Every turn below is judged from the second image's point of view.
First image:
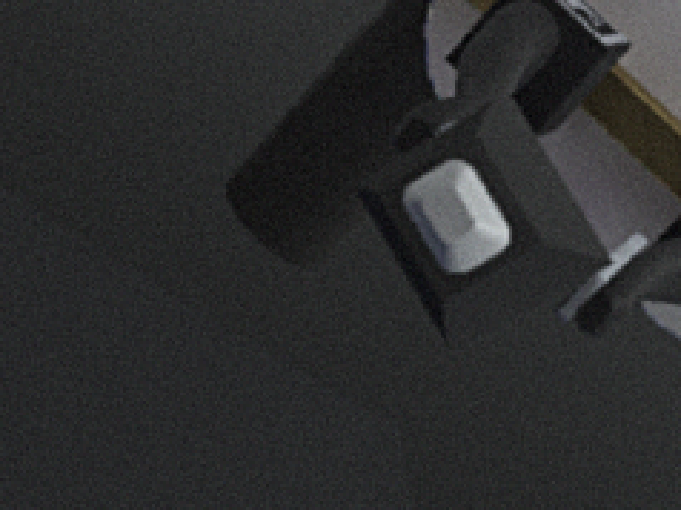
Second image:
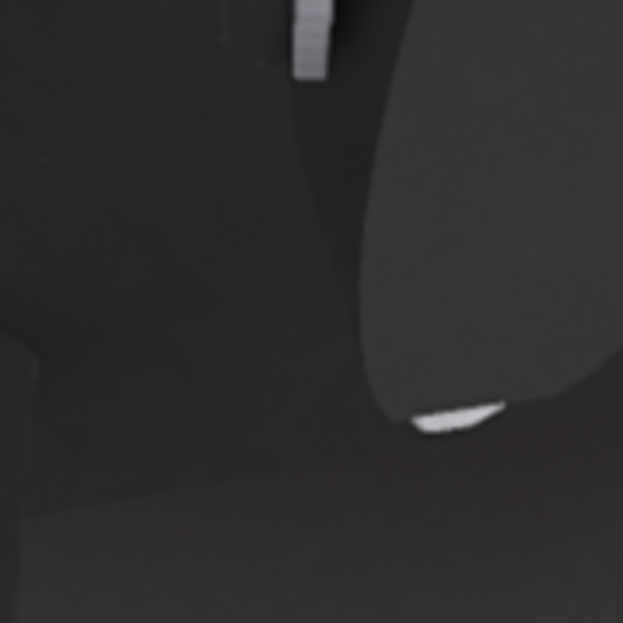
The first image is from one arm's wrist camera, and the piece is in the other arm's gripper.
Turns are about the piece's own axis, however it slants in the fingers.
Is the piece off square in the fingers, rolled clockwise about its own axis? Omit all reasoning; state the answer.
No
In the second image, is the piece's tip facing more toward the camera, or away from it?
Away
